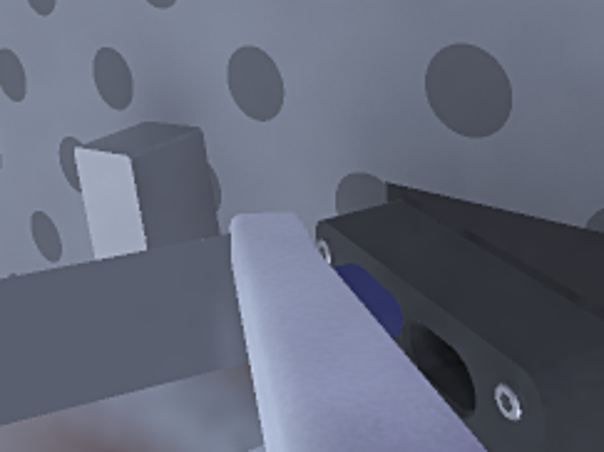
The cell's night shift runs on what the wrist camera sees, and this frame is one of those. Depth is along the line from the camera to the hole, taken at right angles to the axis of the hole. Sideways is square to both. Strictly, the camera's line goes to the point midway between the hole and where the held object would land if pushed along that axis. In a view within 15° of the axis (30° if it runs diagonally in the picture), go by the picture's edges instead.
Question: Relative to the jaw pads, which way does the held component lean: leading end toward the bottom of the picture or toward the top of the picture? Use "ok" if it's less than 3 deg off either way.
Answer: ok
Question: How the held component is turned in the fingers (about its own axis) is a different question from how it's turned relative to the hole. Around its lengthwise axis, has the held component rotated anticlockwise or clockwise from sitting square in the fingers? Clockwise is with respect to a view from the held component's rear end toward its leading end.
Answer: clockwise
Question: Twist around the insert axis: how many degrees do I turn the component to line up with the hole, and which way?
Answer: 8°, counterclockwise
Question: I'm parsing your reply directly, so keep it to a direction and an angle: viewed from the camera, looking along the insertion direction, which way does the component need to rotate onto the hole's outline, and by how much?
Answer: counterclockwise 8°
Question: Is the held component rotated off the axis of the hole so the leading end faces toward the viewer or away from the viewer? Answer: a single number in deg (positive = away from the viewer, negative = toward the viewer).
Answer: 7
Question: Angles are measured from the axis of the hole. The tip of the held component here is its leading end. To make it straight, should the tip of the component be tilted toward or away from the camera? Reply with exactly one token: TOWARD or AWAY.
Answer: TOWARD
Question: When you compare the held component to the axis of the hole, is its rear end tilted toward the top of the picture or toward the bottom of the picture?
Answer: up
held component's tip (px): [373, 299]
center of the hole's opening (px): [436, 366]
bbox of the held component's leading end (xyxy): [347, 264, 402, 336]
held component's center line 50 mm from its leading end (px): [59, 375]
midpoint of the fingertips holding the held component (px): [267, 320]
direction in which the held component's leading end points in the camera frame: [0.92, -0.11, 0.37]
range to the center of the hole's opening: 15.3 cm
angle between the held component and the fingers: 68 deg
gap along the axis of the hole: 6.0 mm
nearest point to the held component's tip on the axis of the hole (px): [402, 377]
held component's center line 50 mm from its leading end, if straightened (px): [56, 391]
